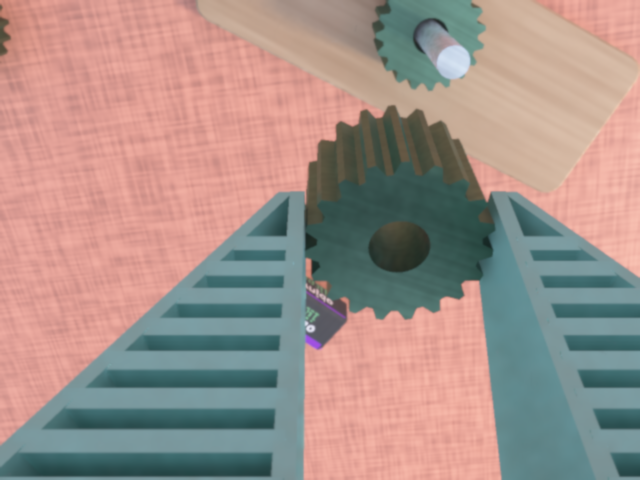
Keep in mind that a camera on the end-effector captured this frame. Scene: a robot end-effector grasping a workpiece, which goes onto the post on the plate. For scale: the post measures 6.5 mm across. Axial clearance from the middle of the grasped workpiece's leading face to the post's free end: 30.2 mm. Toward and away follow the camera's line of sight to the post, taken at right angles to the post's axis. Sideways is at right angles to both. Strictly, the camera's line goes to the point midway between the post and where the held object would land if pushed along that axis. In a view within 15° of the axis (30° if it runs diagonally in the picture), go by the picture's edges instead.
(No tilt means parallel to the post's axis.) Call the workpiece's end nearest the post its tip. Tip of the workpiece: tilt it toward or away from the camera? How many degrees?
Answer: Away, 7°
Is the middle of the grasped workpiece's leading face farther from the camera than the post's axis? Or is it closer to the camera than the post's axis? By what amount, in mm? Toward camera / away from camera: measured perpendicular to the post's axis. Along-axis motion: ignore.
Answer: 5.5 mm farther
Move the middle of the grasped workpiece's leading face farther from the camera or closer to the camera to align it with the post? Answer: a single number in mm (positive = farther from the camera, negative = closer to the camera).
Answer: -5.5
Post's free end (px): [453, 62]
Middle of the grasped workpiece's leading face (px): [387, 182]
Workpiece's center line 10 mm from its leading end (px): [393, 213]
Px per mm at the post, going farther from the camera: 5.0
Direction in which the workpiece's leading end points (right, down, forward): [0.00, -0.55, 0.83]
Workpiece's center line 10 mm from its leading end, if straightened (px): [392, 205]
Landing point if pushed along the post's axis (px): [376, 130]
